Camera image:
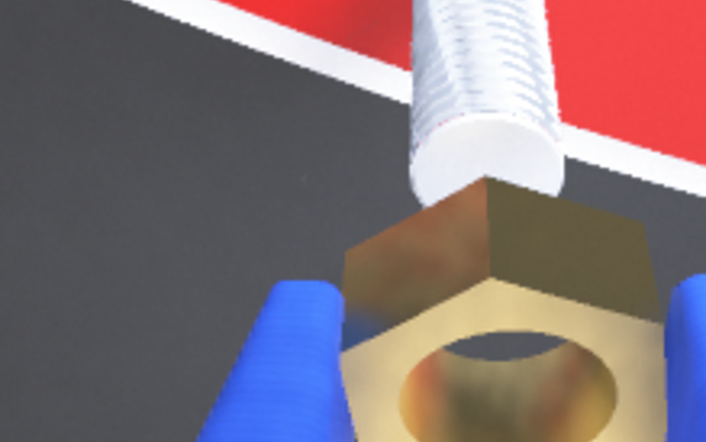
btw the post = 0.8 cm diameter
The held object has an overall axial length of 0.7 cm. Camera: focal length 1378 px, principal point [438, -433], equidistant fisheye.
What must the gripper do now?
It's lined up and straight, so push it straight on.
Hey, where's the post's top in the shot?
[487, 175]
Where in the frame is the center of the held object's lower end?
[502, 294]
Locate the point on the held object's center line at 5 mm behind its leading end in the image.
[506, 373]
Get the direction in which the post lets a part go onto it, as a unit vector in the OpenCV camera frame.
[0.00, -0.23, 0.97]
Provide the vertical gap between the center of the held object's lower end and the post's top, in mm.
8.9 mm
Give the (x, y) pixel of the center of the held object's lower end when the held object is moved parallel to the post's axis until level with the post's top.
[494, 175]
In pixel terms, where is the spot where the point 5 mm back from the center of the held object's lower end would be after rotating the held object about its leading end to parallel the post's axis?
[506, 373]
